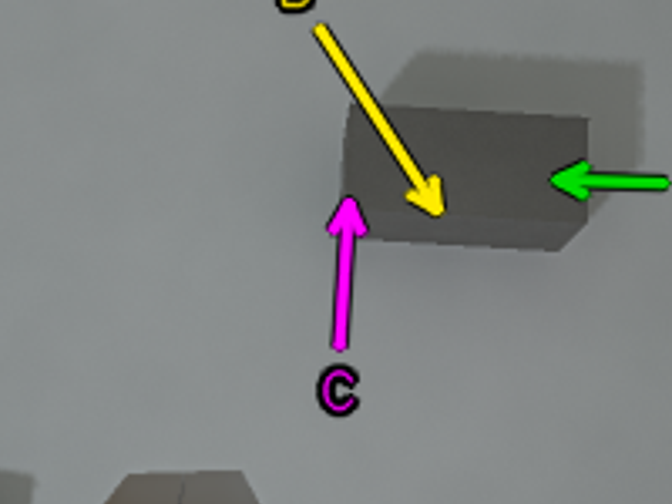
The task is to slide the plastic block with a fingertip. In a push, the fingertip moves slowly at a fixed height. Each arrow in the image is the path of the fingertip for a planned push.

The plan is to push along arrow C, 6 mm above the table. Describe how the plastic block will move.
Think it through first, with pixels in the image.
The push goes from (339, 345) to (349, 203).
In the image, it goes mostly up.
The center of mass is at (457, 180). Projected to the push's height, it's at (453, 189).
The push's line passes left of the center of mass.
Pushing up, left of the center of mass, turns it clockwise.
Answer: It slides, and turns clockwise by about 20° (seen from above).
